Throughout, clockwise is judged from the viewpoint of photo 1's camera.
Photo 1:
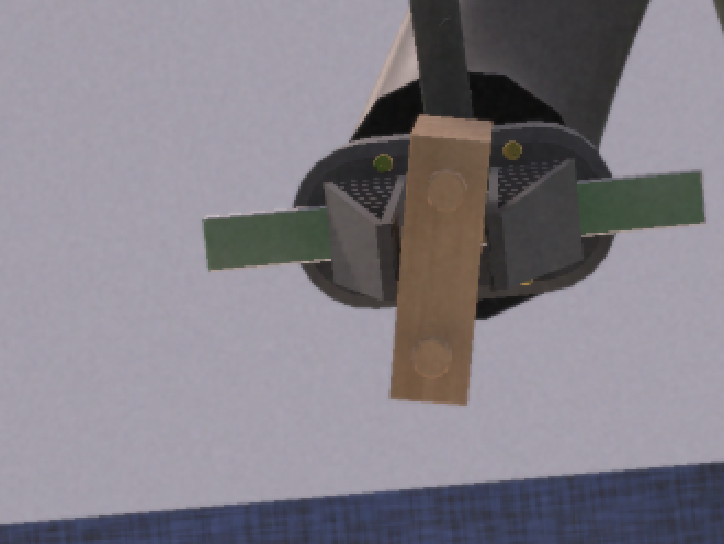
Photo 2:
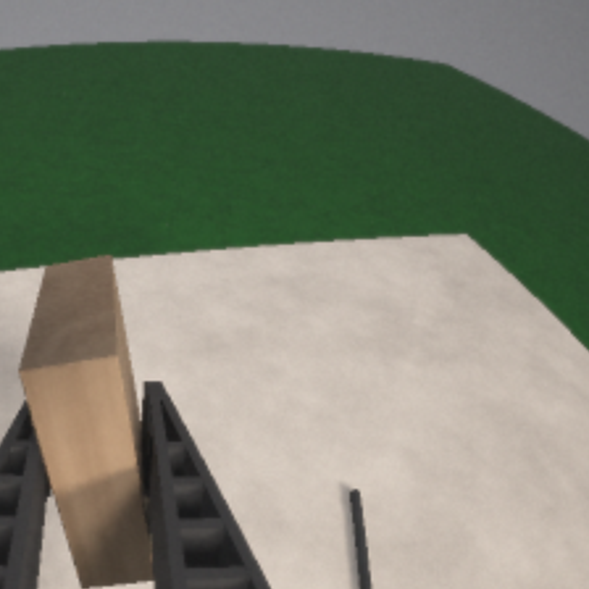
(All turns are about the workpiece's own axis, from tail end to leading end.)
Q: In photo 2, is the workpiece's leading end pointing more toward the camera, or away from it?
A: away
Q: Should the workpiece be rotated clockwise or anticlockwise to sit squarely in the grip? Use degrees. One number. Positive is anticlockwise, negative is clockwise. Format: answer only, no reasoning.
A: 11
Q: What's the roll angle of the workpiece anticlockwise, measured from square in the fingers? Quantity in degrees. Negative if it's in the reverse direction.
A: -11
